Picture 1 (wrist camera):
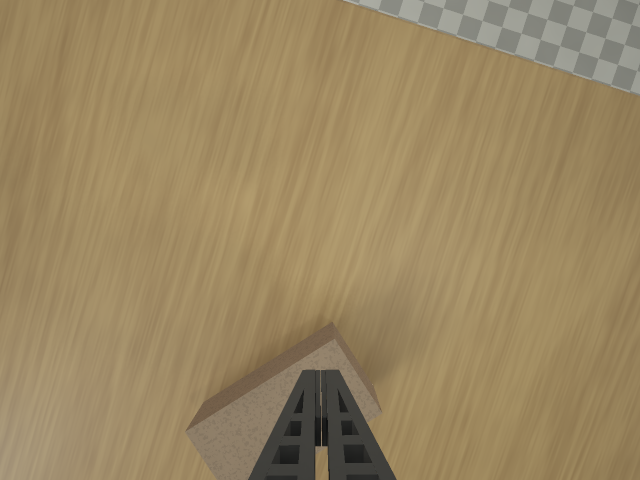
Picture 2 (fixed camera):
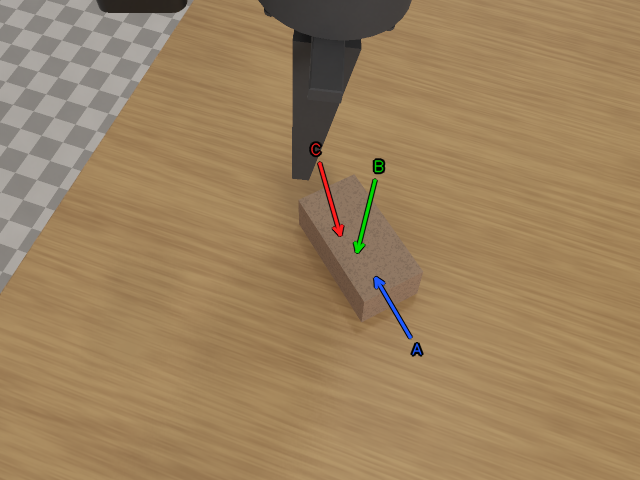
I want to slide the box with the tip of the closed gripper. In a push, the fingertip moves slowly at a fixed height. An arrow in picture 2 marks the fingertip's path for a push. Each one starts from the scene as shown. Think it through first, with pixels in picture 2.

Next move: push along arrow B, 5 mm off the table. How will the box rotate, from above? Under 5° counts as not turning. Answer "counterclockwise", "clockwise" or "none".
Center of mass: (357, 246)
Path: (375, 180) to (357, 251)
The line of the push goes through the center of mass.
The fingertip meets that side 47° from head-on, so it slides along it, and the force ends up right of the center of mass.
That turns it counterclockwise.
Answer: counterclockwise

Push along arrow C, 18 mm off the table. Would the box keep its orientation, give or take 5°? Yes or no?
Center of mass: (357, 246)
Path: (319, 163) to (340, 234)
Looking along the push, its line passes 9 mm right of the center of mass.
Pushing on the right turns it counterclockwise.
Answer: No
